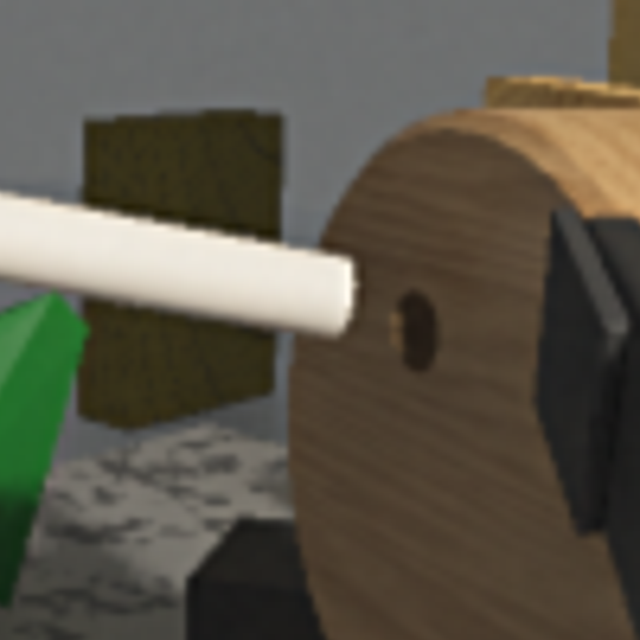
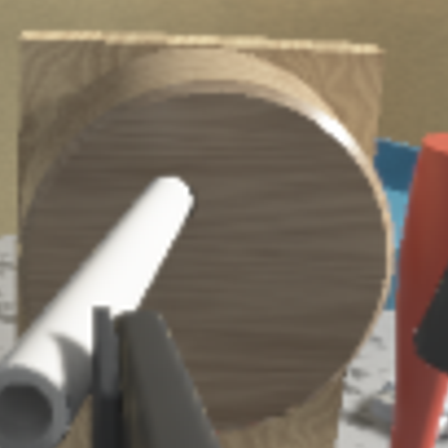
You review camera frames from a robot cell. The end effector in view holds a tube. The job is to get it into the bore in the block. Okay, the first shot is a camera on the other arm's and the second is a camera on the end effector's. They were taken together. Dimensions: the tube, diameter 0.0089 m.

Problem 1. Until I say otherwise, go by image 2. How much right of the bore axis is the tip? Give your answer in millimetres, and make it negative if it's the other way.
-1

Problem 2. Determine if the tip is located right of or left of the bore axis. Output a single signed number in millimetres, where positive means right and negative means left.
-1

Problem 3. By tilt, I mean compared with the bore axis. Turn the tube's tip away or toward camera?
toward

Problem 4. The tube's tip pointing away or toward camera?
away

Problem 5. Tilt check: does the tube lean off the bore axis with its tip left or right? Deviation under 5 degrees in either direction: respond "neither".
right

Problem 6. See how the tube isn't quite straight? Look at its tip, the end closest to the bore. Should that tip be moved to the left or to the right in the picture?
Left

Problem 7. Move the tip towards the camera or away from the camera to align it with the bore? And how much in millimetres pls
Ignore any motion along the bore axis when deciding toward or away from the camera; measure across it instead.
away, 4 mm

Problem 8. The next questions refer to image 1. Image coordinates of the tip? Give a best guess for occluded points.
(337, 298)

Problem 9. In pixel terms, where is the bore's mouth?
(415, 331)

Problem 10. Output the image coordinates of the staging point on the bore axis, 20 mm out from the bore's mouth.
(252, 344)

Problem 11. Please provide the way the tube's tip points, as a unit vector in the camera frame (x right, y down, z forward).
[0.95, 0.18, 0.26]

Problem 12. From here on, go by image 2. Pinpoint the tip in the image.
(167, 200)

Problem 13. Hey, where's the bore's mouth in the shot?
(173, 203)

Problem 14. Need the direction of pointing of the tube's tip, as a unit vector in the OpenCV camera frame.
[0.19, -0.21, 0.96]

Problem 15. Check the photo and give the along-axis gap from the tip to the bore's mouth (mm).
9 mm

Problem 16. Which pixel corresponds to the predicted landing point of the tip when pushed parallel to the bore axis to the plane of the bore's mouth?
(163, 184)

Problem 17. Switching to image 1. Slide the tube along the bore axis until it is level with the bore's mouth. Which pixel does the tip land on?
(406, 293)

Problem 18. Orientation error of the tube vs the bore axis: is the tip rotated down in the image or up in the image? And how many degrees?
down, 13 degrees

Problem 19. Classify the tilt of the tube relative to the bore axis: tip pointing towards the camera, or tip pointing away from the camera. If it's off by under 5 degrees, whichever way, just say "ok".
towards

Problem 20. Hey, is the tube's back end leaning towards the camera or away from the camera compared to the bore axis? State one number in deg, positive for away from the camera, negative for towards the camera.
9
